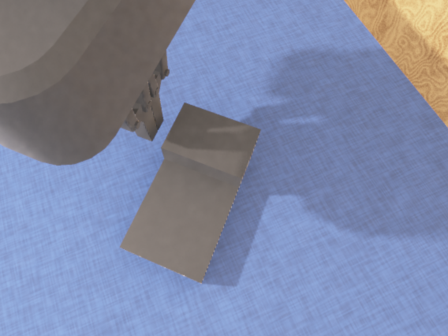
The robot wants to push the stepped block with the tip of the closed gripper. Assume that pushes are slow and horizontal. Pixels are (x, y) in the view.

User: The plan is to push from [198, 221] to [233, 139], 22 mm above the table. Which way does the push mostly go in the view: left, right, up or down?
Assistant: up

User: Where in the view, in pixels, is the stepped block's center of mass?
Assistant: [197, 181]

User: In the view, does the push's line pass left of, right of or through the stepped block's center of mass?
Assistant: Right of it

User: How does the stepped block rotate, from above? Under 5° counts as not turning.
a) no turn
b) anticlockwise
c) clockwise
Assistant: b
